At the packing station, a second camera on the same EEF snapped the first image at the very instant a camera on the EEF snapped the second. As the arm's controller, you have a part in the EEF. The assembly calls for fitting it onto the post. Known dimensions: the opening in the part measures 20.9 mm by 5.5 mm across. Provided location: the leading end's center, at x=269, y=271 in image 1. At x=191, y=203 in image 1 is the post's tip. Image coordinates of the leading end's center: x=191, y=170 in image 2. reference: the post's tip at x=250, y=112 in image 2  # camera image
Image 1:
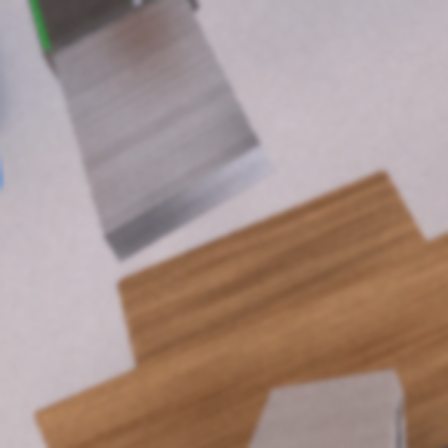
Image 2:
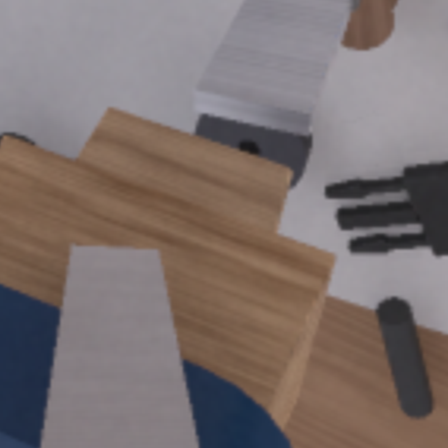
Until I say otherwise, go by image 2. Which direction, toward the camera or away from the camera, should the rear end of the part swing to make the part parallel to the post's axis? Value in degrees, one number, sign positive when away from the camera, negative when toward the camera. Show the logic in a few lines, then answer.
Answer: If it were straight, the part would be seen about 44° from end-on
It's seen about 43° from end-on
Its rear end leans 44 - 43 = 1° toward the camera, so its leading end points away from the camera
So: 1

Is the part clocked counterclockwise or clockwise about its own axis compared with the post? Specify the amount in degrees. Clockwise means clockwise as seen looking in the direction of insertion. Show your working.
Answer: Across its leading end, its midline runs from x=103, y=139 to x=285, y=203
Matched to the post, that would run from x=102, y=151 to x=286, y=191
So it's rolled about 9° clockwise
So: 9° clockwise

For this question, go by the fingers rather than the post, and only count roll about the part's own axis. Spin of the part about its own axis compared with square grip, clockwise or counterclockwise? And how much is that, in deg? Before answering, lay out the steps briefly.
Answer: Across its leading end, its midline runs from x=103, y=139 to x=285, y=203
Square in the fingers, that would run from x=102, y=140 to x=285, y=201
So it's rolled about 1° clockwise
So: 1° clockwise

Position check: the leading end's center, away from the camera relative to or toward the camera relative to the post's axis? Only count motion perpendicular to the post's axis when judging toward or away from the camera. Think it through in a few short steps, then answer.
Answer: Image 2: leading end at x=191, y=170, post at x=250, y=112
Image 1: leading end at x=269, y=271, post at x=191, y=203
Let g be the gap along the axis, d the offset away from image 2's camera, and s the offset to the right in image 2
s ≈ -4.6 mm
In image 2 it looks 11.7 mm out along the axis: 0.64 g + 0.77 d + 0.02 s = 11.7
In image 1 it looks 9.7 mm out along the axis: 0.61 g - 0.77 d - 0.18 s = 9.7
Solving: g = 16.5 mm, d = 1.6 mm
So: away
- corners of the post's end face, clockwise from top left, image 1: x=102, y=235, x=261, y=144, x=275, y=171, x=119, y=263
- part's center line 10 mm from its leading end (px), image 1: x=295, y=336
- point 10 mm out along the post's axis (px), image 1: x=212, y=256
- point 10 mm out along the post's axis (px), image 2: x=233, y=150
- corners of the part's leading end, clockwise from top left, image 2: x=107, y=104, x=293, y=167, x=276, y=237, x=98, y=173
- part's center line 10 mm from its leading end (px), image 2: x=171, y=216
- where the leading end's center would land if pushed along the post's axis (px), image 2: x=223, y=106
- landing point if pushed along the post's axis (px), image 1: x=229, y=181

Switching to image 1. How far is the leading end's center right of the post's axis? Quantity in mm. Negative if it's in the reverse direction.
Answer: 4.8

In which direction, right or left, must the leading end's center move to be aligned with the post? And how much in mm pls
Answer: 4.8 mm left
